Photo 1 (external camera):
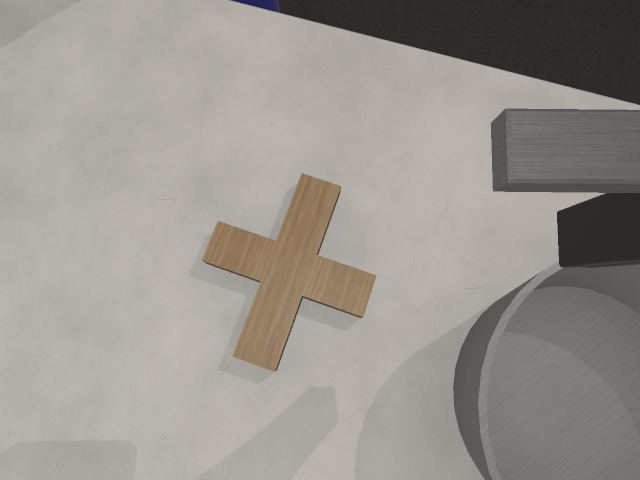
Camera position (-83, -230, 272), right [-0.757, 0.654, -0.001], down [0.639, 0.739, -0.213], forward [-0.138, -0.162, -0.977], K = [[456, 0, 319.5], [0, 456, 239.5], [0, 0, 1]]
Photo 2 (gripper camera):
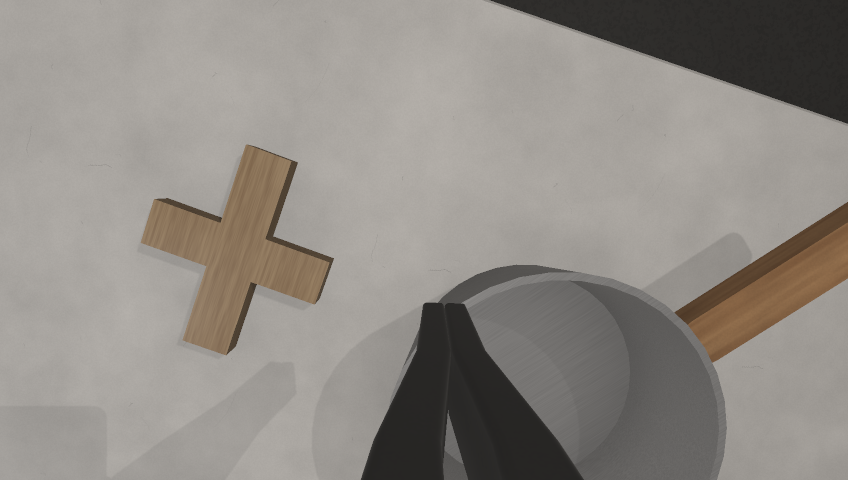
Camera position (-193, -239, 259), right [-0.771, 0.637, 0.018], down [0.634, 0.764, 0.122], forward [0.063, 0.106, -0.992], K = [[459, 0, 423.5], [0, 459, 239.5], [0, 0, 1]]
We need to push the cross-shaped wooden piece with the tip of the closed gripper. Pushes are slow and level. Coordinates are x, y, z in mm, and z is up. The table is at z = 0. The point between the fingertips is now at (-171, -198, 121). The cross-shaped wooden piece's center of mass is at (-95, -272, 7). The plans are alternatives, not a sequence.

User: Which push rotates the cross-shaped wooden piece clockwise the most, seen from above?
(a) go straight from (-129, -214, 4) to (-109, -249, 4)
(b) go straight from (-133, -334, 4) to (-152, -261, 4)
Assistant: (b)
